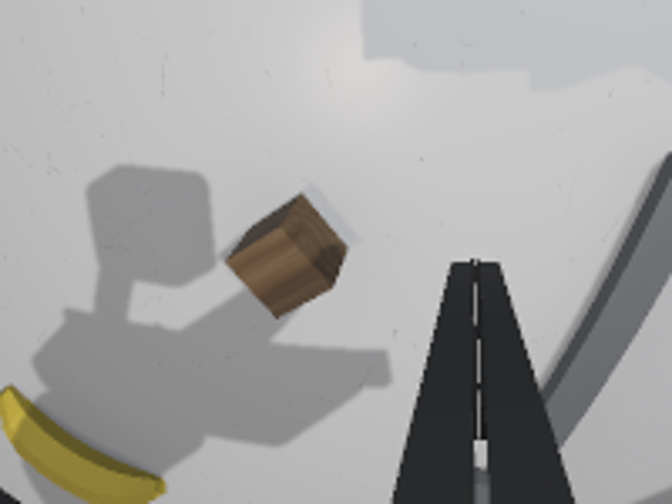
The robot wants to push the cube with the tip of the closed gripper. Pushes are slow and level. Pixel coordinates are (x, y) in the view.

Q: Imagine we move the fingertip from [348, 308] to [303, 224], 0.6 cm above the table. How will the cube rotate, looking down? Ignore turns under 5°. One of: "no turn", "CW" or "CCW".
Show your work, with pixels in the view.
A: In the view, it goes mostly up.
The center of mass is at [288, 255]. Projected to the push's height, it's at [294, 246].
The push's line passes right of the center of mass.
Pushing up, right of the center of mass, turns it counterclockwise.
Answer: CCW
